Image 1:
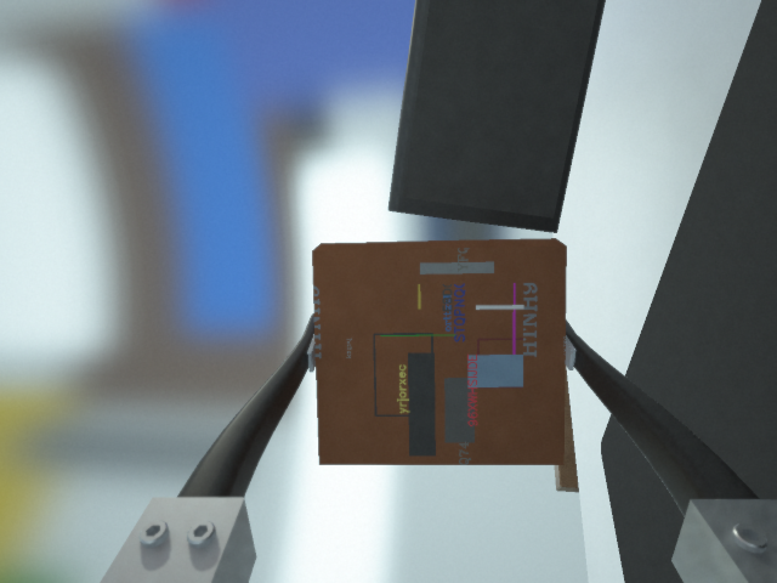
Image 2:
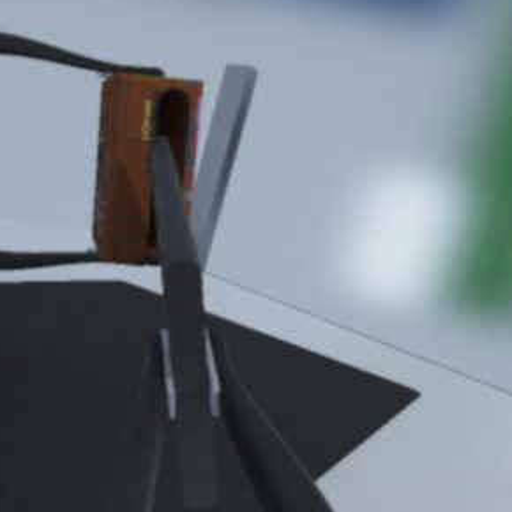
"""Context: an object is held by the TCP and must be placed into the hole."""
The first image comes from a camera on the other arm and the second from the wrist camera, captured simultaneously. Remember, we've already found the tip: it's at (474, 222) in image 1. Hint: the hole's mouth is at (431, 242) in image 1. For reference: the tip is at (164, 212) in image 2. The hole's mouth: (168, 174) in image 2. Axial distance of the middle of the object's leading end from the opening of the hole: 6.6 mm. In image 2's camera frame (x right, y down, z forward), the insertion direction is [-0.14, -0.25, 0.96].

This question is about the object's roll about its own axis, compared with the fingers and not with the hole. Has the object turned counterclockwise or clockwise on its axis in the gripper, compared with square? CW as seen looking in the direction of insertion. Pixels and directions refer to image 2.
counterclockwise
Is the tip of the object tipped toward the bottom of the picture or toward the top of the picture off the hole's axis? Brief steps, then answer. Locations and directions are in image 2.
Tip at (164, 212)
50 mm back along its center line: (170, 253)
If it were straight, that would be at (191, 232)
The difference has a component of 21.7 px toward the bottom of the picture
At about 2.97 px/mm, that's 21.7 / 2.97 = 7.3 mm
Its back end leans asin(7.3 / 50) = 8° that way, so its tip points toward the top of the picture
Answer: up
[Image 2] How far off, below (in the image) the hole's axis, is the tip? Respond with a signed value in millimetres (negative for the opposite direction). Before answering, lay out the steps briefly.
Tip at (164, 212), hole at (168, 174)
Gap along the axis ≈ 6.6 mm
Pushed straight in, it lands at (162, 210)
Its miss has a component of 36.2 px toward the bottom of the picture
Scale that way ≈ 2.46 px/mm
Offset = 36.2 / 2.46 = 14.7 mm
Answer: 14.7
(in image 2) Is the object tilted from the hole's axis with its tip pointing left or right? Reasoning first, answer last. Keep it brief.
Tip at (164, 212)
50 mm back along its center line: (170, 253)
If it were straight, that would be at (191, 232)
The difference has a component of 19.3 px left
At about 2.95 px/mm, that's 19.3 / 2.95 = 6.5 mm
Its back end leans asin(6.5 / 50) = 7° that way, so its tip points right
Answer: right
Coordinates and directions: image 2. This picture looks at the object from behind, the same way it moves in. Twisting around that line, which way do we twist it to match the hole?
Clockwise.
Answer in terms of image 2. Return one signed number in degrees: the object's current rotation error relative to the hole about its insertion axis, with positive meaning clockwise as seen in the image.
-11
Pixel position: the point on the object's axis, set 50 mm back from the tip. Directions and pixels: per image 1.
(500, 67)
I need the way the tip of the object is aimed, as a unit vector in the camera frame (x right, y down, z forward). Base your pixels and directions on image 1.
[-0.13, 0.97, 0.20]
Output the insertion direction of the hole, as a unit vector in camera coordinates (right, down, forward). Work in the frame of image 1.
[0.02, 1.00, 0.08]
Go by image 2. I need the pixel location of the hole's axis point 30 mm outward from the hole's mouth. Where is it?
(182, 180)
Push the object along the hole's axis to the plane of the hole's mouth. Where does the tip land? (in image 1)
(474, 241)
